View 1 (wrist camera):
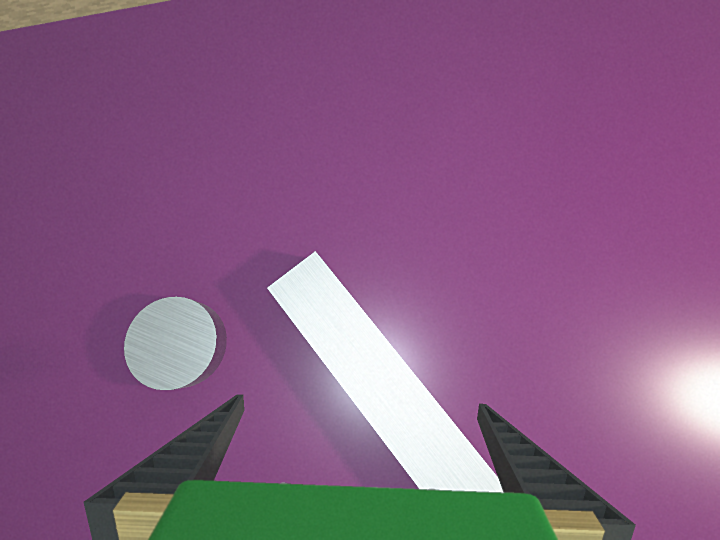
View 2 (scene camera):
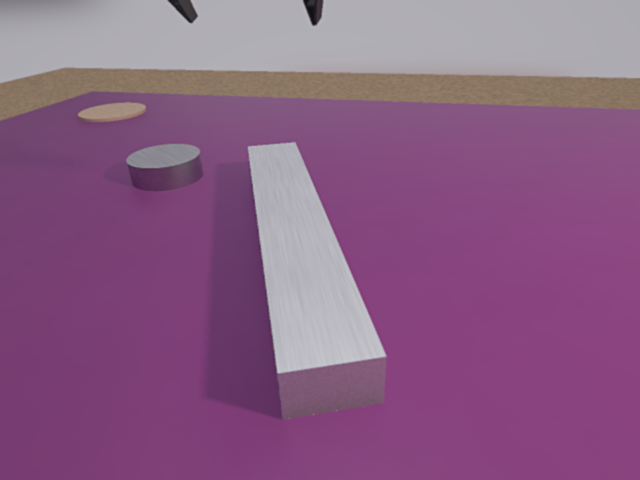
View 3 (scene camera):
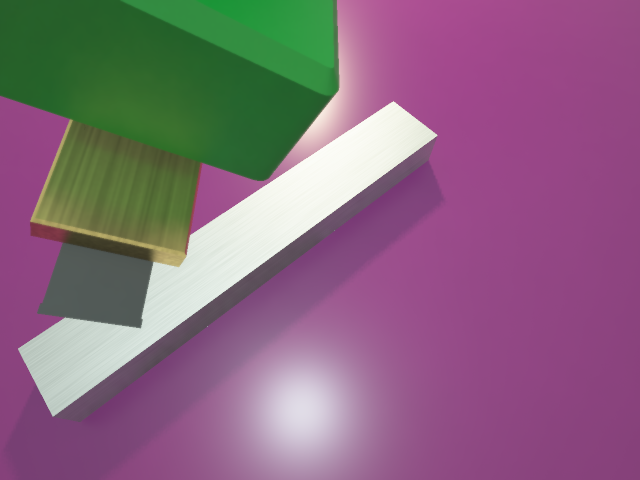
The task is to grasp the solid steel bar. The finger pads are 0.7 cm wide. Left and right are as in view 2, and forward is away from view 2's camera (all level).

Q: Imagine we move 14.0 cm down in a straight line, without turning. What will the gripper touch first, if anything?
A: The solid steel bar
